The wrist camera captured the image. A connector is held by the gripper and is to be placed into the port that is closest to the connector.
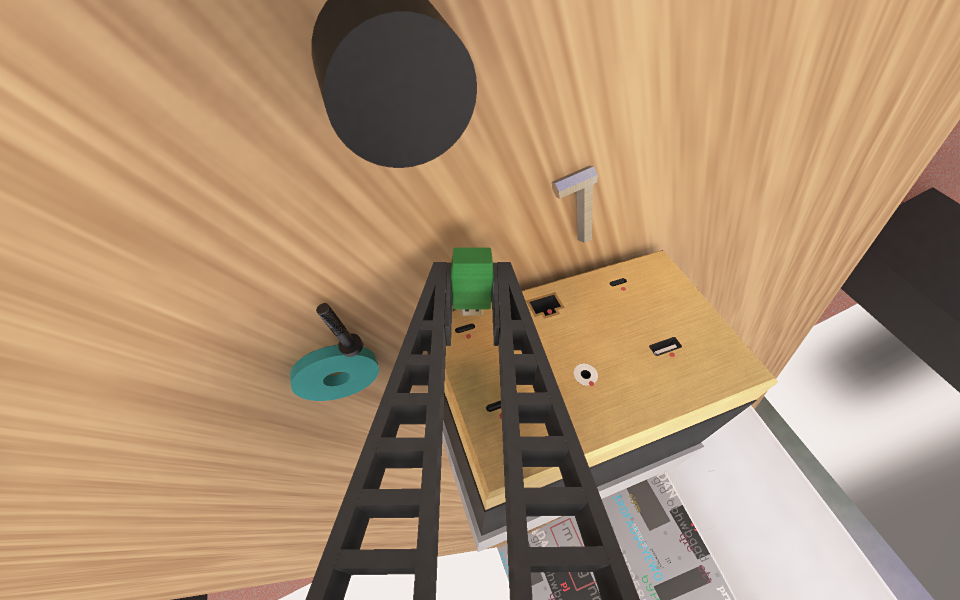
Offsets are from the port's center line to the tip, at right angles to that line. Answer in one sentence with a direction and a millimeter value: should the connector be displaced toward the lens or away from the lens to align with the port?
It should be displaced 5.1 mm away from the lens.

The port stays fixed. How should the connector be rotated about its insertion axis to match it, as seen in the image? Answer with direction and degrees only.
counterclockwise 20 degrees

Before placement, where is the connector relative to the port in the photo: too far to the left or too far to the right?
It's too far to the right.

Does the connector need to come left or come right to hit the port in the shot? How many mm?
Left, 2.7 mm

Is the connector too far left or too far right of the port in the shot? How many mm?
Right, 2.7 mm
